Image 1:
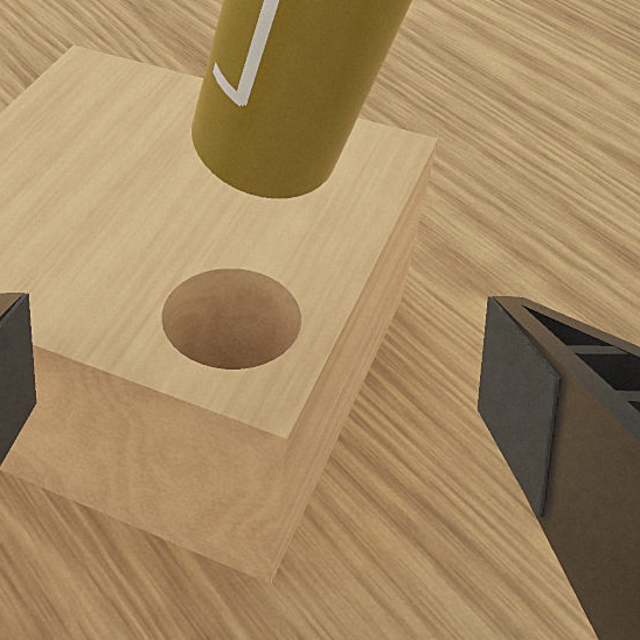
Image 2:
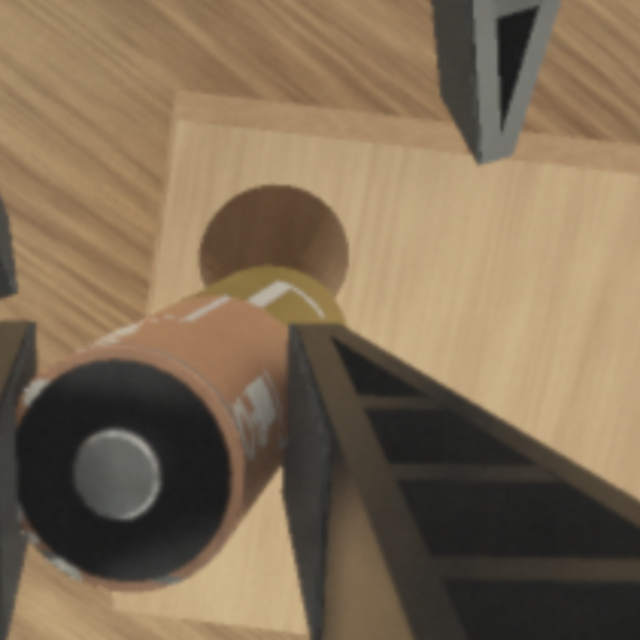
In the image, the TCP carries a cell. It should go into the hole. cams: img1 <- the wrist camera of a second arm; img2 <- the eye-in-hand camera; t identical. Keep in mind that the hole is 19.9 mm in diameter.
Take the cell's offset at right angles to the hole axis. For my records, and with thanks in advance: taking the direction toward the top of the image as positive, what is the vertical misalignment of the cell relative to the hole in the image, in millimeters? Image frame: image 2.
-4 mm

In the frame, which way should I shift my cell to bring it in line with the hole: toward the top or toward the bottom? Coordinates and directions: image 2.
top

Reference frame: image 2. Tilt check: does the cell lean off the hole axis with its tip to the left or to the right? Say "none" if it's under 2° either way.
right

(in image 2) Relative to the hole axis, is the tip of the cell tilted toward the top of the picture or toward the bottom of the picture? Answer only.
down

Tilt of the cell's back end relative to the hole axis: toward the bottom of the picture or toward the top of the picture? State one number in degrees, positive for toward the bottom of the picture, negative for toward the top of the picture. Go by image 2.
-7
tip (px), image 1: [264, 142]
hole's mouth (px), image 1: [231, 316]
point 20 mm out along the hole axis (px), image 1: [235, 207]
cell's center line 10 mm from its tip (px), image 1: [285, 82]
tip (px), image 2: [270, 344]
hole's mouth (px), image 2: [273, 258]
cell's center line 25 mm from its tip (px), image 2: [228, 380]
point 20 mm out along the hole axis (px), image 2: [286, 294]
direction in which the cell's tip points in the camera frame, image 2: [0.30, -0.17, 0.94]
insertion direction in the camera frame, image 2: [0.06, -0.30, 0.95]
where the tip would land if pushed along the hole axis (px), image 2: [255, 288]
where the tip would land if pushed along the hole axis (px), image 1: [254, 300]

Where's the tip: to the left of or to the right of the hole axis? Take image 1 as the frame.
right

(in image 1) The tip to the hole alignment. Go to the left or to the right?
left
